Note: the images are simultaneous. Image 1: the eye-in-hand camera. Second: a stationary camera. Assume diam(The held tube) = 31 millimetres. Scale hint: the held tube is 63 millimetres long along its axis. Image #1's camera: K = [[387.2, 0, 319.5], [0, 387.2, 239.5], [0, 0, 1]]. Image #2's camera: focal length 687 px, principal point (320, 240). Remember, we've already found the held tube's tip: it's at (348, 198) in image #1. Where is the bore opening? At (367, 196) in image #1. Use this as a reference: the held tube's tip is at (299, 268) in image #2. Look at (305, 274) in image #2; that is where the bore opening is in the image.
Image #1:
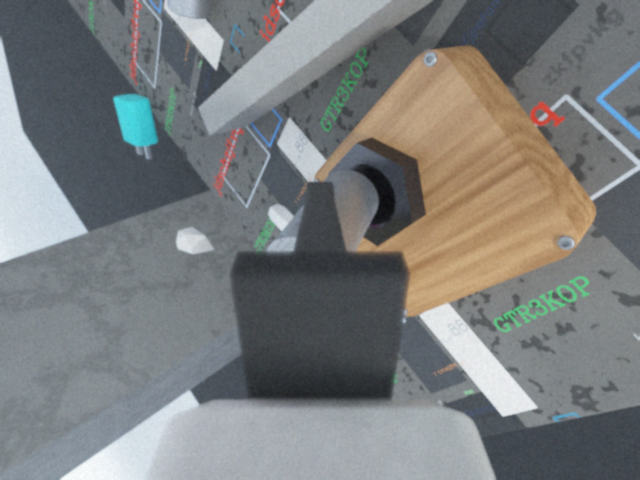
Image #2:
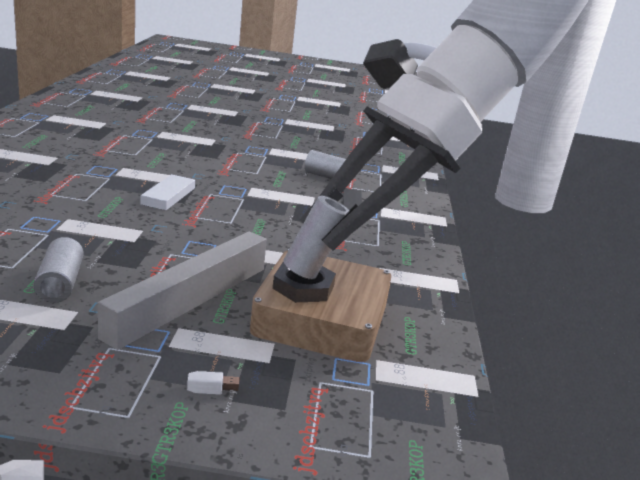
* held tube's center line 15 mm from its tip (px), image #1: (339, 212)
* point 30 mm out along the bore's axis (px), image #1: (328, 216)
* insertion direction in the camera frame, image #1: [0.68, -0.38, 0.63]
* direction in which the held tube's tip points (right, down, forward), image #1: [0.36, -0.54, 0.76]
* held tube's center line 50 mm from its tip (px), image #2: (327, 218)
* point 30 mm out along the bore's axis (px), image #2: (309, 242)
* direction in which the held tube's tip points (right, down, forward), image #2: [-0.47, 0.83, 0.28]
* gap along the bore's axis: 7.0 mm
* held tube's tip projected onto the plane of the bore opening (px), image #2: (298, 275)
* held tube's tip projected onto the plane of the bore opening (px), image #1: (357, 193)
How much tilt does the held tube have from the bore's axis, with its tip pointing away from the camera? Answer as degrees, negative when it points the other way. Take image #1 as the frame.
14.9
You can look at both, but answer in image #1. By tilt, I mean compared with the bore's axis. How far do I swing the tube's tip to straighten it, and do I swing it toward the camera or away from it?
14.9°, toward the camera
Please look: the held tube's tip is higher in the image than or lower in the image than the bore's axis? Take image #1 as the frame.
higher
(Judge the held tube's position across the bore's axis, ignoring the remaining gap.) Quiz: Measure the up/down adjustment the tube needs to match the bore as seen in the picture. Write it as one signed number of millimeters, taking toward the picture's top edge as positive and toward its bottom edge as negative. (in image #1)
-3.7 mm
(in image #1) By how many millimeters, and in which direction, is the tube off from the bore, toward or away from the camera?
5.3 mm away from the camera
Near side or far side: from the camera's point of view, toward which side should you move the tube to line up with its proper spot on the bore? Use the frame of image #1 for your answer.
Near side
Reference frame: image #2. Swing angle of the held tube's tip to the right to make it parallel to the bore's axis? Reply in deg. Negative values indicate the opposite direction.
20.8
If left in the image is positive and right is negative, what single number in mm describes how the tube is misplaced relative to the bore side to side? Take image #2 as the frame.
+5.4 mm
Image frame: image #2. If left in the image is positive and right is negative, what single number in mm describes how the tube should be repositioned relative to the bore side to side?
-5.4 mm
